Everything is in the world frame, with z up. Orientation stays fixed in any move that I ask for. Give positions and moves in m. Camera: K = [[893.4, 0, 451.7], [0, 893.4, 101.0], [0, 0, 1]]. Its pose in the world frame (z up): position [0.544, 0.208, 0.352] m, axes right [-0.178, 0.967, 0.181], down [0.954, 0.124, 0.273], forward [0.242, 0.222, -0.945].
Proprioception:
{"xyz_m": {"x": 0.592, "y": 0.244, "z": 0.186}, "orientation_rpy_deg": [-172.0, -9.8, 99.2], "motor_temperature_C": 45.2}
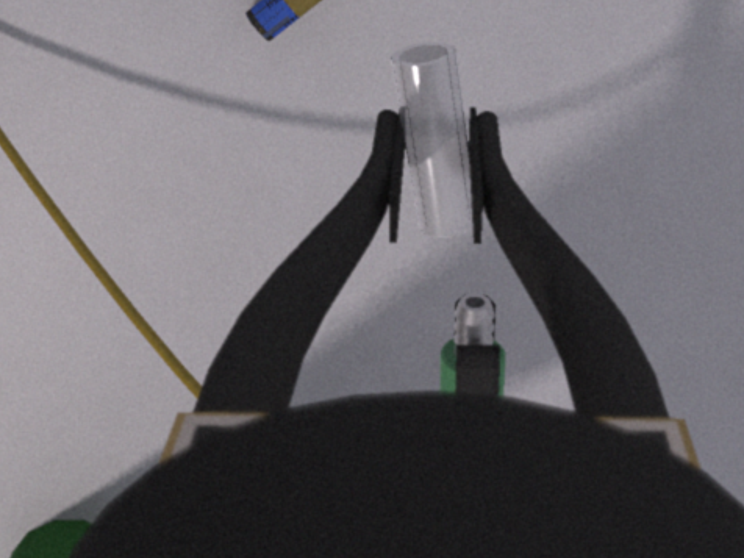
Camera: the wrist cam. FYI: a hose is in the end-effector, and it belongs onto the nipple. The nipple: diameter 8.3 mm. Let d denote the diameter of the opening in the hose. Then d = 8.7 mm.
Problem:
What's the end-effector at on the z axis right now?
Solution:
0.186
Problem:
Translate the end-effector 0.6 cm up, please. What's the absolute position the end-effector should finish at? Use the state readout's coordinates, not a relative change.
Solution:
{"x": 0.592, "y": 0.244, "z": 0.192}
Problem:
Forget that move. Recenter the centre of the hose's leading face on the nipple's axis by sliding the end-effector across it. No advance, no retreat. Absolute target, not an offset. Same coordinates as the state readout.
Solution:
{"x": 0.591, "y": 0.250, "z": 0.184}
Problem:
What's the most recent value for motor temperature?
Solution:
45.2 C
